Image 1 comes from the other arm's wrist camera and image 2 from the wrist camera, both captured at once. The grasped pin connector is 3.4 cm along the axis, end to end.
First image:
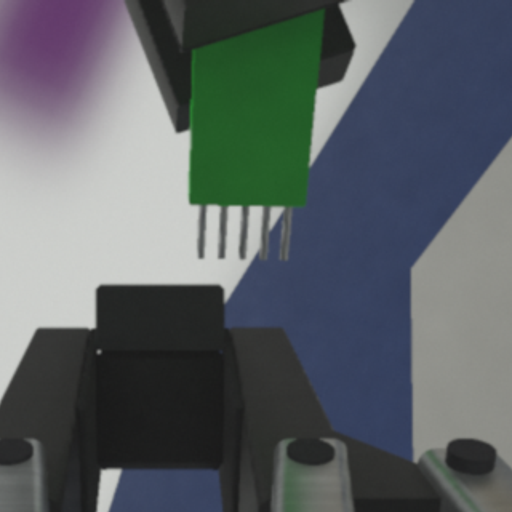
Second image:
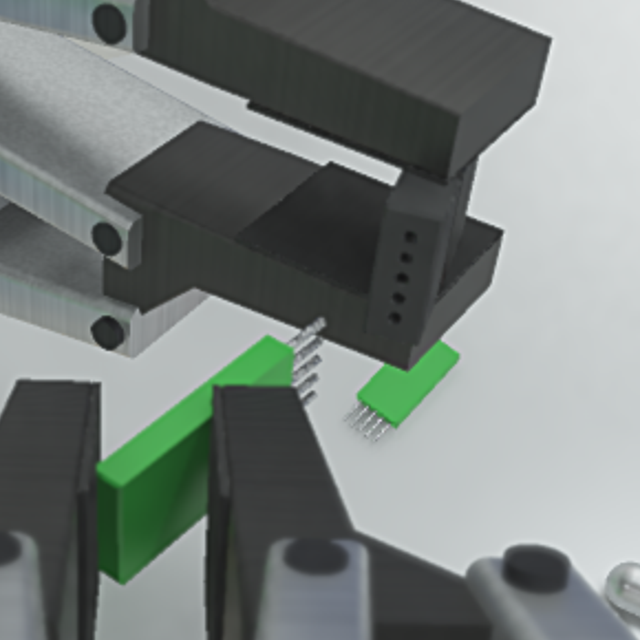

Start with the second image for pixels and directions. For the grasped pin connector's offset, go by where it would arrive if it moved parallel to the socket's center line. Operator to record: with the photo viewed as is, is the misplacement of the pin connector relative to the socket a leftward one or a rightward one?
Leftward
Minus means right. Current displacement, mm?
5 mm
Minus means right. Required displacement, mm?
-5 mm
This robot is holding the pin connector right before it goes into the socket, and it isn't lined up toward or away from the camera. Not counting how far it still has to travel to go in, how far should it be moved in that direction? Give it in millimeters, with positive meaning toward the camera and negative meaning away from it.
+11 mm
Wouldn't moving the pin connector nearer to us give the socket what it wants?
Yes
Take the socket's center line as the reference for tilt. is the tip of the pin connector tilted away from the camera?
no
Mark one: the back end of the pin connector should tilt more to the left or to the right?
right
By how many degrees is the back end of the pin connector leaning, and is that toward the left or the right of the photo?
19°, toward the left.
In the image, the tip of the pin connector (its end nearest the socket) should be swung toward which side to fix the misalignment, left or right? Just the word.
left
